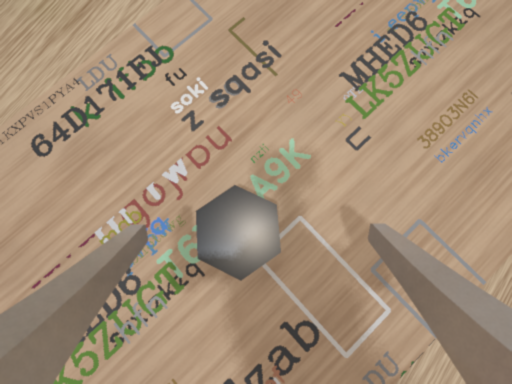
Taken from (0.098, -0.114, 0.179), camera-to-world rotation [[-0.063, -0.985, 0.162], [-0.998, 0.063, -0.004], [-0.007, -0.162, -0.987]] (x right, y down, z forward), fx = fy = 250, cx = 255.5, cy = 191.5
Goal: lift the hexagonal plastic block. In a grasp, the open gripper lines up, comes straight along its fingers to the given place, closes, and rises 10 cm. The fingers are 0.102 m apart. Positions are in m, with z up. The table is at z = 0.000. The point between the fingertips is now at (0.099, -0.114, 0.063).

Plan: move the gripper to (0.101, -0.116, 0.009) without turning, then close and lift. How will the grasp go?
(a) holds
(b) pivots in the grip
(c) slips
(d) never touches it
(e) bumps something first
a

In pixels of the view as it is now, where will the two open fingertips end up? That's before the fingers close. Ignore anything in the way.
(184, 229) and (336, 228)

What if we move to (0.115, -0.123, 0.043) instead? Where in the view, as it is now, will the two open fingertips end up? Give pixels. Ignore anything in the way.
(180, 201) and (366, 200)

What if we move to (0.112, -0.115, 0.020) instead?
(178, 210) and (339, 210)

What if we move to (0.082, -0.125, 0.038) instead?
(186, 261) and (373, 260)

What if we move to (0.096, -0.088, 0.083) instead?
(56, 241) and (327, 240)

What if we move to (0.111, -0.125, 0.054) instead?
(177, 206) and (380, 205)

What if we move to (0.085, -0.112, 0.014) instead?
(177, 253) and (335, 253)

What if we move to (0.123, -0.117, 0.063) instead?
(153, 180) and (368, 179)

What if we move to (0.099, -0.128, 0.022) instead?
(199, 230) and (363, 230)
